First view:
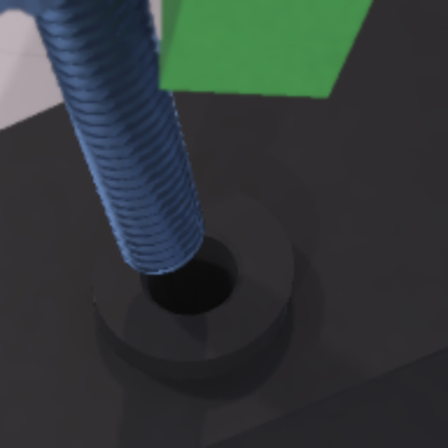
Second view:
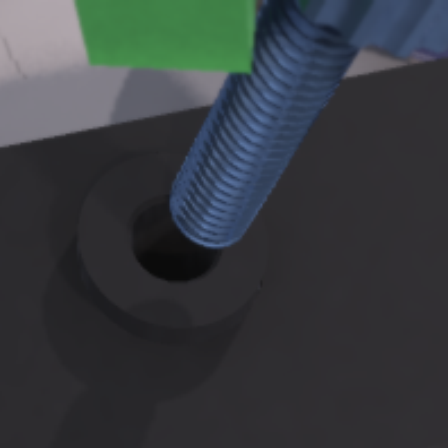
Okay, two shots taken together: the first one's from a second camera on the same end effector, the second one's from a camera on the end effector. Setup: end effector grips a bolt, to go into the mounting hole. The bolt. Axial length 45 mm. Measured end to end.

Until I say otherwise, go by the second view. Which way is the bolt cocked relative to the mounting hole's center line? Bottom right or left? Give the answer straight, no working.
Left
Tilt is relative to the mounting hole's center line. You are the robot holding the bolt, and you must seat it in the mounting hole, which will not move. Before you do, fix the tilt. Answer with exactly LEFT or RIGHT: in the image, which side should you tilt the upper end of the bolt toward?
LEFT
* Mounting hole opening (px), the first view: (191, 271)
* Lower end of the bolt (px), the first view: (162, 238)
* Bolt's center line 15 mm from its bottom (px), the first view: (127, 126)
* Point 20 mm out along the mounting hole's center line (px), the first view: (198, 125)
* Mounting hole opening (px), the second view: (174, 239)
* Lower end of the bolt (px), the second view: (207, 211)
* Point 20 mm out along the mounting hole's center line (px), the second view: (193, 106)
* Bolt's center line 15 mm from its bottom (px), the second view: (260, 118)
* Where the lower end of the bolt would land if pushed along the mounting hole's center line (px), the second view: (201, 242)
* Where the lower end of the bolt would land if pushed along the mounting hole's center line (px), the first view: (162, 273)
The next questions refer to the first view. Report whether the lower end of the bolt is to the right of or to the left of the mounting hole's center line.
Left
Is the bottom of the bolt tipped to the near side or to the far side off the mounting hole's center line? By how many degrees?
Near side, 1°
